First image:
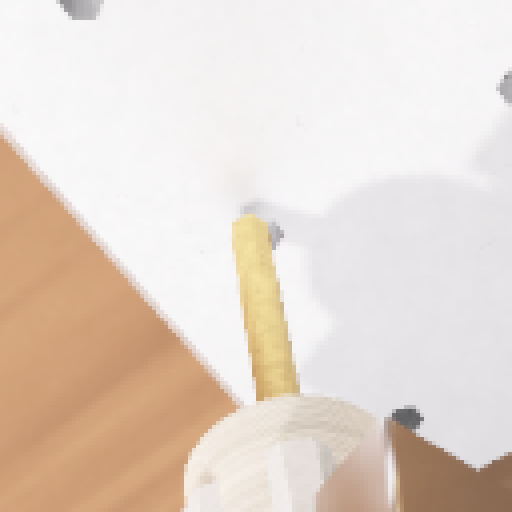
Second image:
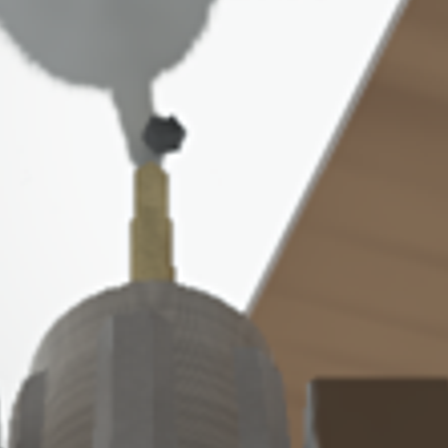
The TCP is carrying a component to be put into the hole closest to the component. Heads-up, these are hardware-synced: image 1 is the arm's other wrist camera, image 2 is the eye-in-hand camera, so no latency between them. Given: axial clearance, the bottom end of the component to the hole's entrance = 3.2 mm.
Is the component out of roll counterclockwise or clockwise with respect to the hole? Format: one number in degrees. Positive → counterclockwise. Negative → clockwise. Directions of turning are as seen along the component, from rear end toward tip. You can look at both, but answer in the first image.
+24
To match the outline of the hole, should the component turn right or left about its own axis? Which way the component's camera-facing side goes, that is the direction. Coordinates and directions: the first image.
right
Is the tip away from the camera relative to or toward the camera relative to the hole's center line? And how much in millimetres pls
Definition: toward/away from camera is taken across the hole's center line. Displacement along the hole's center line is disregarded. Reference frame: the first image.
toward, 3.3 mm
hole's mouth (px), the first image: (263, 236)
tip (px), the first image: (248, 229)
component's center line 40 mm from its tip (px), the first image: (293, 479)
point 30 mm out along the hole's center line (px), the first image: (296, 411)
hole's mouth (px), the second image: (165, 135)
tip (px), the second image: (150, 181)
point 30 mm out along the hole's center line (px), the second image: (169, 278)
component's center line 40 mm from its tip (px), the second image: (153, 392)
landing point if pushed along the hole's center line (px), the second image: (150, 167)
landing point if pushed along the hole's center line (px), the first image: (245, 212)
